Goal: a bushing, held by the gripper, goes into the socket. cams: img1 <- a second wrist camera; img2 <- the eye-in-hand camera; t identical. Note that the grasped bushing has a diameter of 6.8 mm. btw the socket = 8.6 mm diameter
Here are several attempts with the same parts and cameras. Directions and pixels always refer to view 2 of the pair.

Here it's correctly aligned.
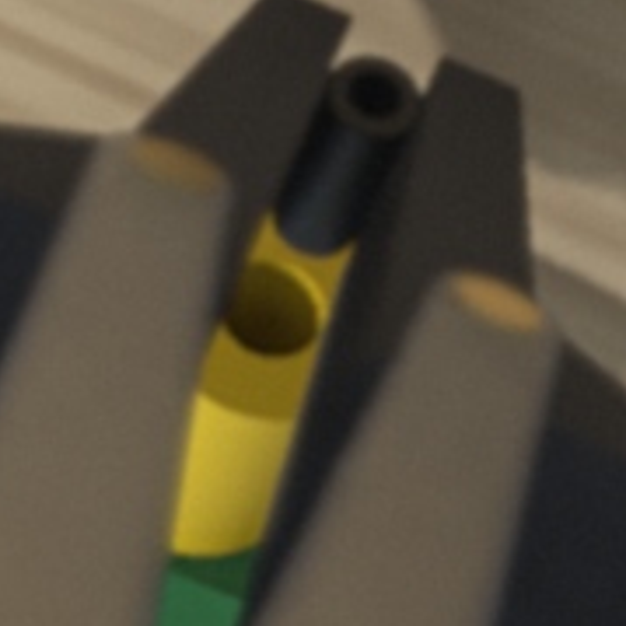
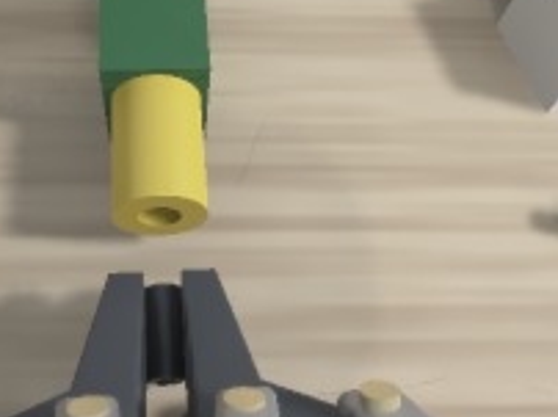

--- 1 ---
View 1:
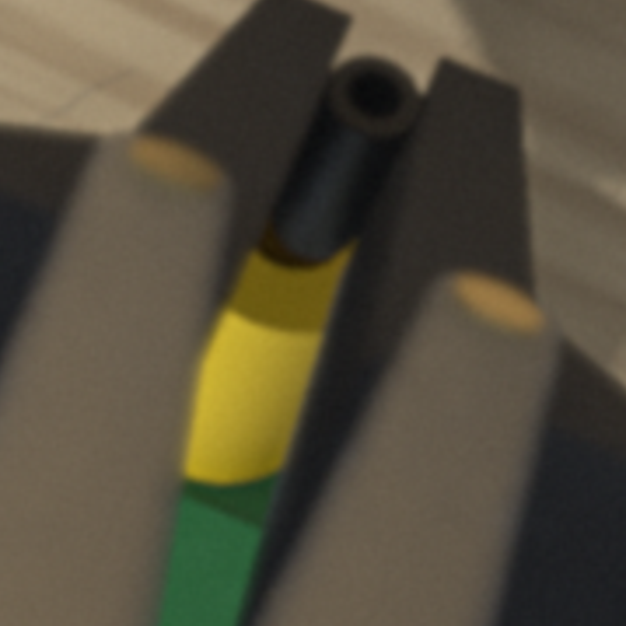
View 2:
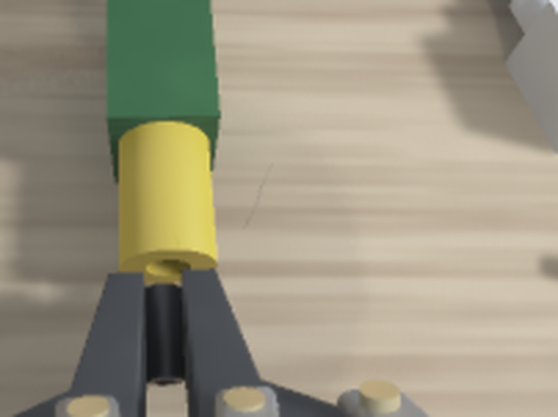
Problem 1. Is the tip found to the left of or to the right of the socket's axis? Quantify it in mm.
left, 1.3 mm
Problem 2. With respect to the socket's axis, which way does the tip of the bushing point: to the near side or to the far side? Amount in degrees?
0°
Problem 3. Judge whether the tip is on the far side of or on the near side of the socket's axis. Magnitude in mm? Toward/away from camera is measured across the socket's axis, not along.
near side, 2.0 mm
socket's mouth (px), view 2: (168, 267)
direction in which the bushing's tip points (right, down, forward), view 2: [-0.06, -0.88, 0.46]
